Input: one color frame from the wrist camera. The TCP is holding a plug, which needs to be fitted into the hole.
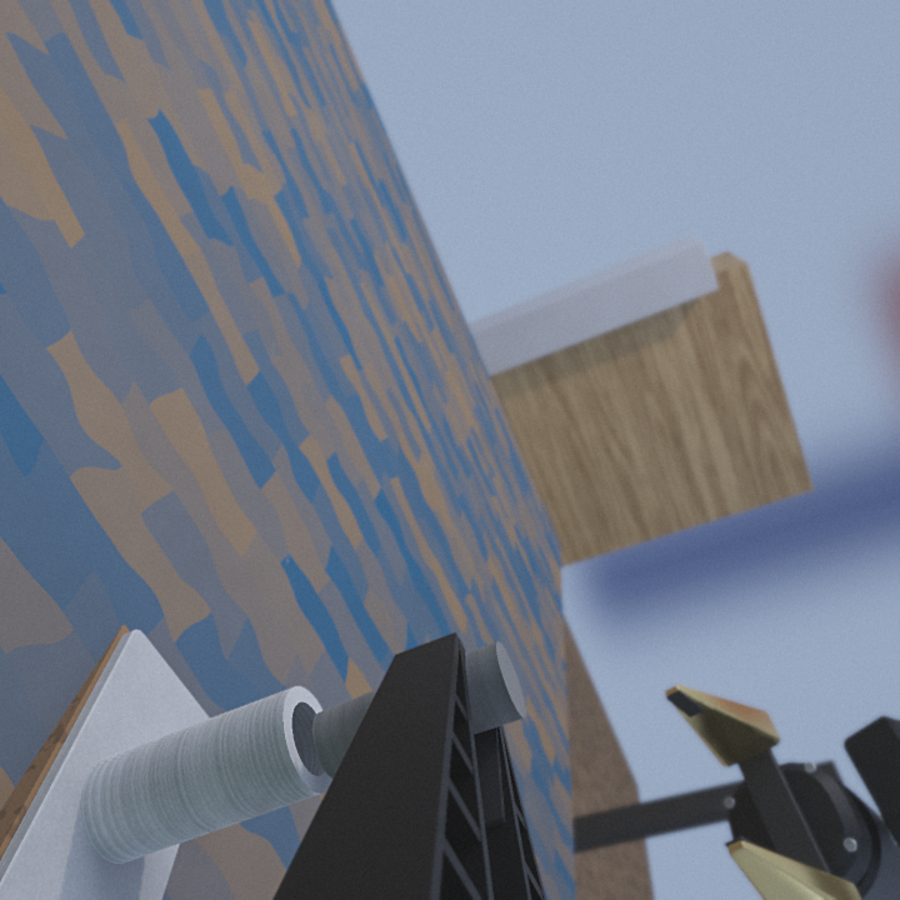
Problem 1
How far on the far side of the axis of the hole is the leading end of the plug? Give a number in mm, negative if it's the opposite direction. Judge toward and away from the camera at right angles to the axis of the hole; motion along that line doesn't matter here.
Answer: 2.4

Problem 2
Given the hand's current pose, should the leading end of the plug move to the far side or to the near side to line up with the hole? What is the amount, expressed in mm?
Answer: 2.4 mm to the near side

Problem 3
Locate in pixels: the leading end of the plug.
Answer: x=328, y=744

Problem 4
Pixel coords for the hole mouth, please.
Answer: x=310, y=738

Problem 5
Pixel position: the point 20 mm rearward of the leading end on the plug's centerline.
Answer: x=414, y=714

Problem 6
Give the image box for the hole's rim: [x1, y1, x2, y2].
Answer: [292, 702, 327, 776]

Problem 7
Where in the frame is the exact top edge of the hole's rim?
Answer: x=300, y=702

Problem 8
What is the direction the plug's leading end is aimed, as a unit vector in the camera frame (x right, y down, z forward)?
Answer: [-0.91, 0.38, 0.15]

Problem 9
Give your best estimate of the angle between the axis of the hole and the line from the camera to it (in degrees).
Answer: 65

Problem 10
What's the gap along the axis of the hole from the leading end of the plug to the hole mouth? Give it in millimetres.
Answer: 2.4 mm

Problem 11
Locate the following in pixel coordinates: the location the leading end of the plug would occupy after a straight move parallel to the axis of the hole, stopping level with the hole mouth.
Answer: x=318, y=748

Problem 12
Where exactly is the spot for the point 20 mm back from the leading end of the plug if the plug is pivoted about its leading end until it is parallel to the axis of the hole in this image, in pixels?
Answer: x=414, y=714

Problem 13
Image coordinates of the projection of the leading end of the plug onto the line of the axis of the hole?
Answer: x=320, y=734

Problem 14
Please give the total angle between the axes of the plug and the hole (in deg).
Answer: 0
